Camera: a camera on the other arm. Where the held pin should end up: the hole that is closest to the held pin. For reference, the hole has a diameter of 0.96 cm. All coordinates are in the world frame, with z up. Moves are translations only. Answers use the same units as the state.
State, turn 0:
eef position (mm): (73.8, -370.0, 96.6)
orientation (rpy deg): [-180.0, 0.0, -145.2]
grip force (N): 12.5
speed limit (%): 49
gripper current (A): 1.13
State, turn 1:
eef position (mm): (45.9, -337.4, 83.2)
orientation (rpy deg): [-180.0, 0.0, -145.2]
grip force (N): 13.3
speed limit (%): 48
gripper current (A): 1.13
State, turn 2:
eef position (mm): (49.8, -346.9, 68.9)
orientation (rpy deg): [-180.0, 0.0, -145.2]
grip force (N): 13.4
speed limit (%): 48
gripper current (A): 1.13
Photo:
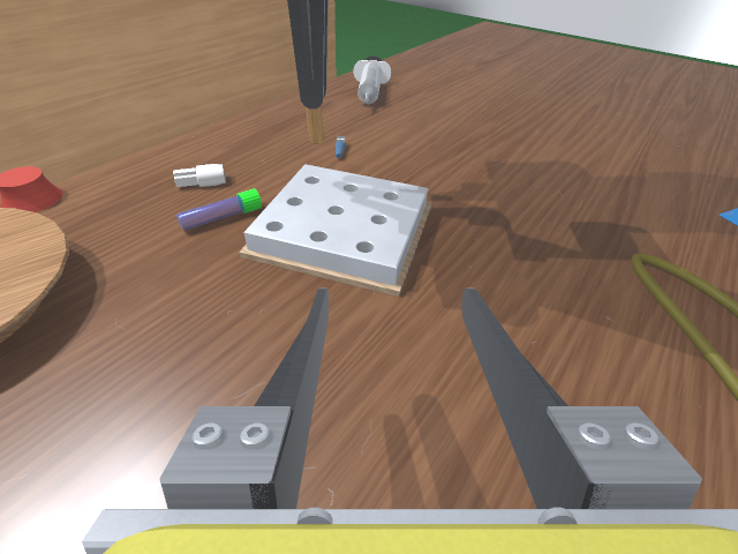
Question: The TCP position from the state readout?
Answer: (49.8, -346.9, 68.9)
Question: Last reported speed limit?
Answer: 48%
